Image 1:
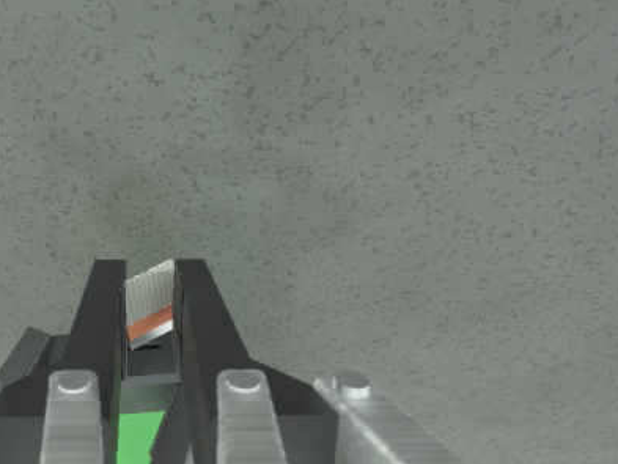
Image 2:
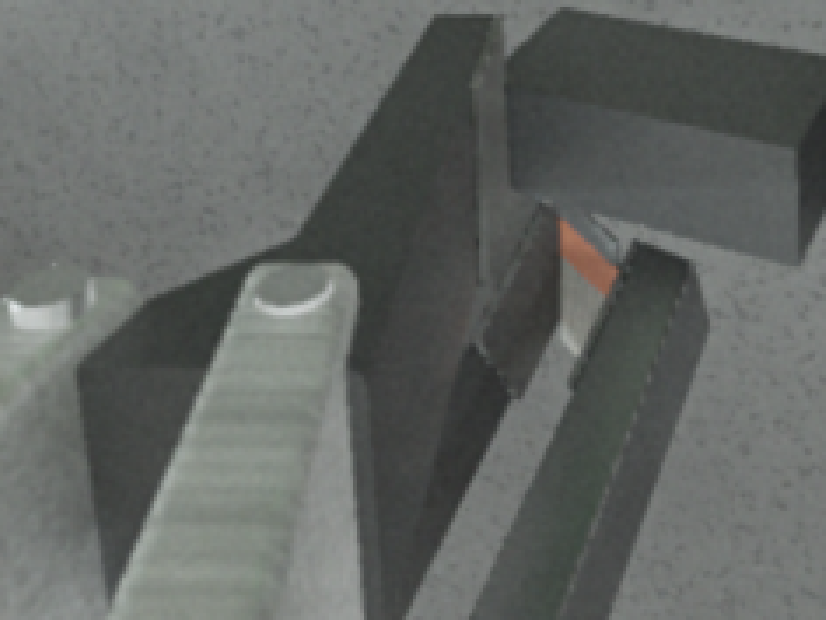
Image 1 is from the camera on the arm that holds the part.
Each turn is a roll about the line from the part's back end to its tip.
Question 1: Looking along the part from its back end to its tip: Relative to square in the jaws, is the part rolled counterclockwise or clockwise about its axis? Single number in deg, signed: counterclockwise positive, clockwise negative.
27

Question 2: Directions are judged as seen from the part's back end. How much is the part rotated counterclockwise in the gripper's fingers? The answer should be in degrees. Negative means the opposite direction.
27

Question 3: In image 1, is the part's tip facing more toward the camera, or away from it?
away

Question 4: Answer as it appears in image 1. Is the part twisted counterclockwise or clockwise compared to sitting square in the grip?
counterclockwise

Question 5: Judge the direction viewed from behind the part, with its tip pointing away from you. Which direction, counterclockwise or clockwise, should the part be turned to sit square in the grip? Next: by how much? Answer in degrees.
27 degrees clockwise
